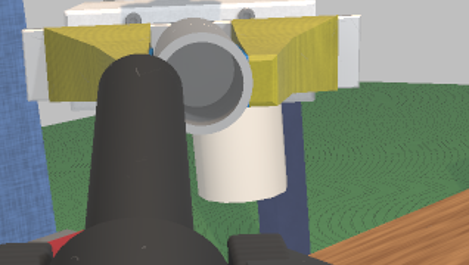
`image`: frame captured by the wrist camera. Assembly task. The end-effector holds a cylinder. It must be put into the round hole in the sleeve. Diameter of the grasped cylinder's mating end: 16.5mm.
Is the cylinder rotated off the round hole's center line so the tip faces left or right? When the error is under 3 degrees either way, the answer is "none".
none
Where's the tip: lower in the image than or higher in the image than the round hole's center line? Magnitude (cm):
Higher, 0.06 cm
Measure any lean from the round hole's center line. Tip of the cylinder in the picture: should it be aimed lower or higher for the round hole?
lower
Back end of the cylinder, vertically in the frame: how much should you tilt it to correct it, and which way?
21°, up
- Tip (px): (140, 91)
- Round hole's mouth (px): (201, 84)
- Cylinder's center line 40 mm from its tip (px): (139, 220)
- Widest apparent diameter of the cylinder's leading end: 85 px
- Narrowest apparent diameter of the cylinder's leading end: 74 px
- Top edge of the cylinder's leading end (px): (140, 53)
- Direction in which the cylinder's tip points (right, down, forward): [-0.02, -0.59, 0.80]
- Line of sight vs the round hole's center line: 8 degrees
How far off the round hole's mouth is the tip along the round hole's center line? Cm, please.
Can't tell exactly when looking along the axis: about 0.00 to 1.70 cm. A look from the side would help.
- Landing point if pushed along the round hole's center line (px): (142, 81)
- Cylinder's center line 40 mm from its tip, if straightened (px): (131, 133)
